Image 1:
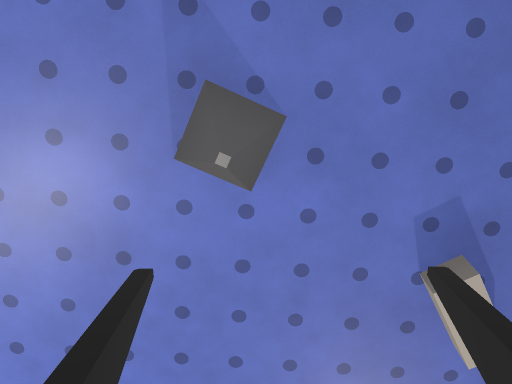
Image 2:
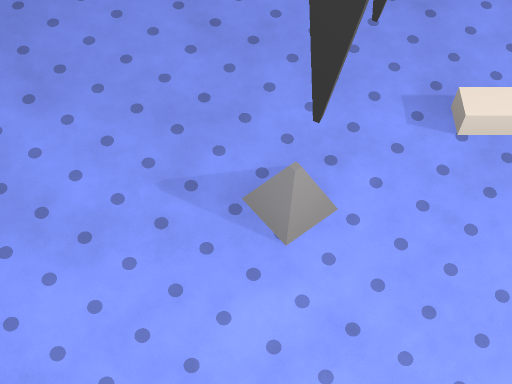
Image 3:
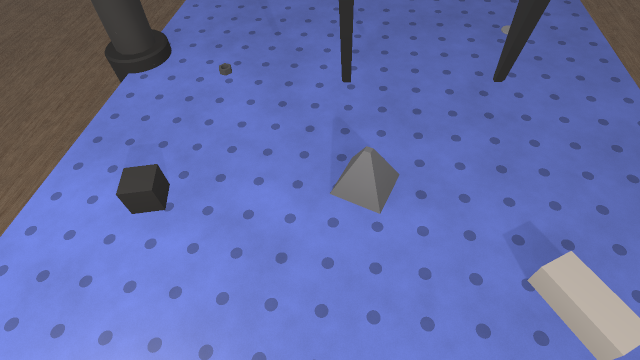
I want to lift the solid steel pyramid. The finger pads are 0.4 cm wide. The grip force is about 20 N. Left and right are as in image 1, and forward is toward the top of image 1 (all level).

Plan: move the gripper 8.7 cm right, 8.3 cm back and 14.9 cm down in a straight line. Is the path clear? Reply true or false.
false
